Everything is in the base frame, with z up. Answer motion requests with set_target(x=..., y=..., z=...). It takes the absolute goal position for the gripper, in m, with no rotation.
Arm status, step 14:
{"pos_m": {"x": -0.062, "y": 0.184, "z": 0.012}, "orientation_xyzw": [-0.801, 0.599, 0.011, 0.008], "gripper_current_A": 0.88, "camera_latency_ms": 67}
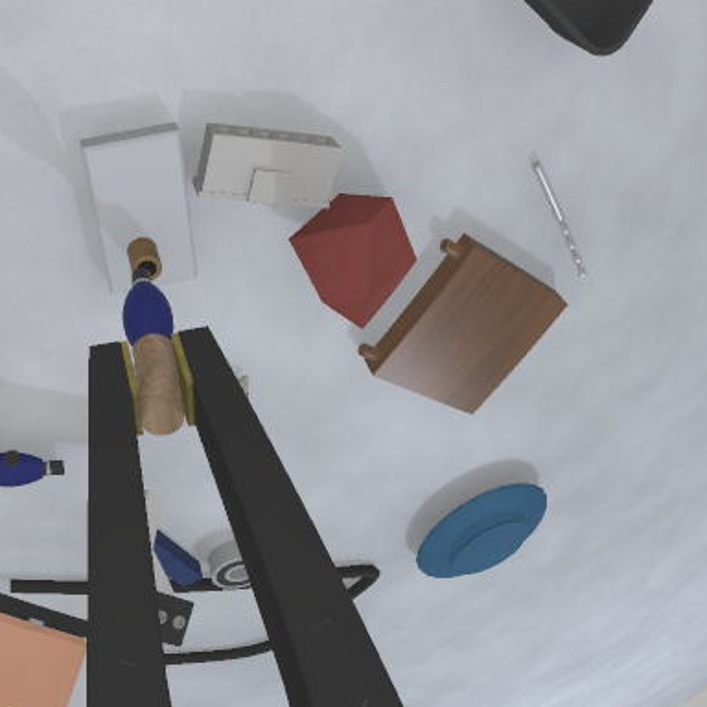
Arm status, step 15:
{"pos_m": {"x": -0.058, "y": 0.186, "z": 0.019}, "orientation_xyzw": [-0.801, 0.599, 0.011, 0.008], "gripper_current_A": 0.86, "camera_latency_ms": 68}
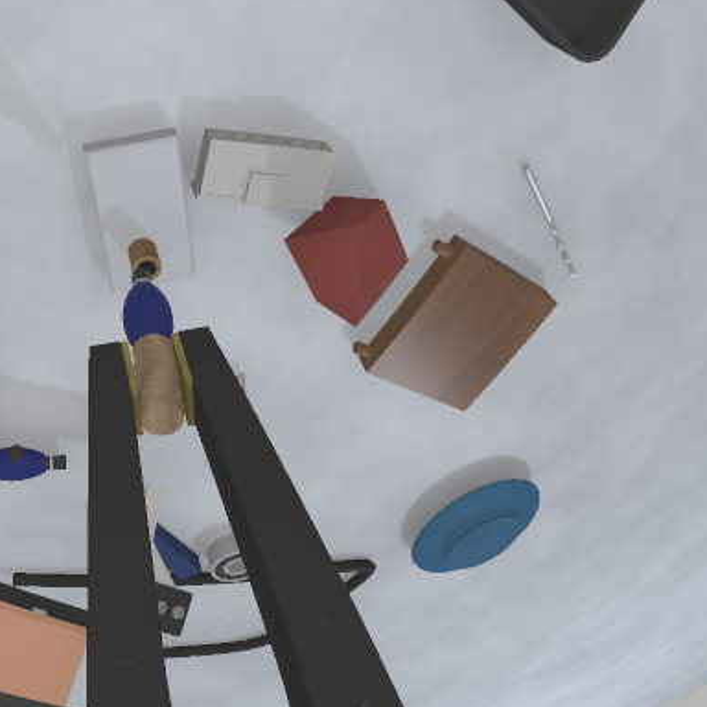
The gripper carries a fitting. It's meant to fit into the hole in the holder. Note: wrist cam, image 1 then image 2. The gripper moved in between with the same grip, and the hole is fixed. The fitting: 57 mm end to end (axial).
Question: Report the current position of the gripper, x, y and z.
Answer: {"x": -0.058, "y": 0.186, "z": 0.019}
